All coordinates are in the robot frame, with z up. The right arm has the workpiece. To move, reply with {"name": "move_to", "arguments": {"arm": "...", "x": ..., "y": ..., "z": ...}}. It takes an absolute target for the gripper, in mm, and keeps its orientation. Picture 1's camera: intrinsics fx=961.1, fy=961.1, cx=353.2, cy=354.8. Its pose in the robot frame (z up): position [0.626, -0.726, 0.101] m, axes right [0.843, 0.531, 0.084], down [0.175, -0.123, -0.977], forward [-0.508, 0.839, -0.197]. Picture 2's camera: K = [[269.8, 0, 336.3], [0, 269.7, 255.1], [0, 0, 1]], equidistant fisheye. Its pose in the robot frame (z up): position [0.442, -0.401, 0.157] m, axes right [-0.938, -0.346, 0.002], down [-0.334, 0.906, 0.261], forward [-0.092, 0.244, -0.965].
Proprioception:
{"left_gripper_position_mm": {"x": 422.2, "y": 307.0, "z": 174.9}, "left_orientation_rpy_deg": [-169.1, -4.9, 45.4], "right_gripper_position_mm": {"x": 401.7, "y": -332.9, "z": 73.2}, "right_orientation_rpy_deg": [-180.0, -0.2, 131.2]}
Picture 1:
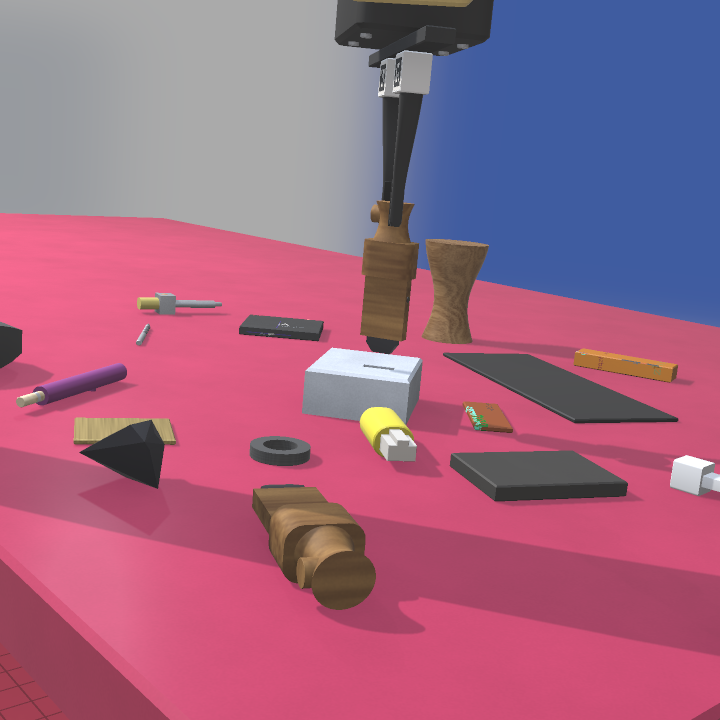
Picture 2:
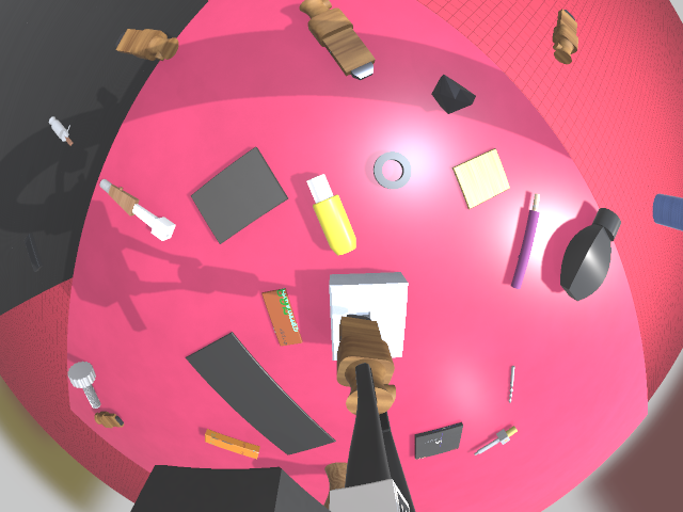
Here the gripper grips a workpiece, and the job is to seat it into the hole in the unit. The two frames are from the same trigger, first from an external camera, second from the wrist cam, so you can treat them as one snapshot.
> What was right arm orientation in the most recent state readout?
[-180.0, -0.2, 131.2]
